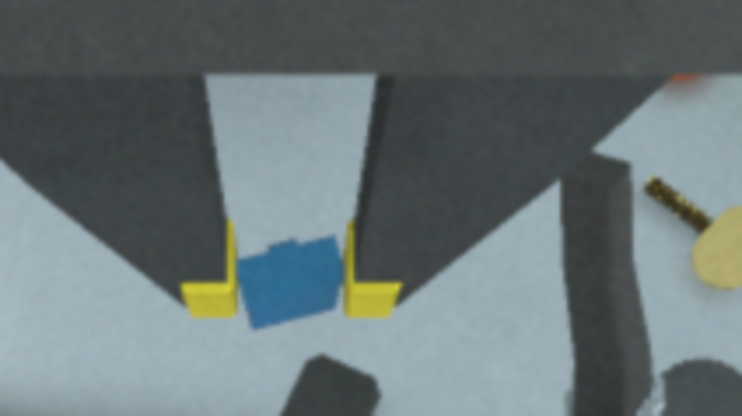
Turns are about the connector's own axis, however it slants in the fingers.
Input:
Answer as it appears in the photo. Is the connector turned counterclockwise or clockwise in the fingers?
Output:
Counterclockwise
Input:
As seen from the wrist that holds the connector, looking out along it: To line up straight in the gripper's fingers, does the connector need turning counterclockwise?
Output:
No
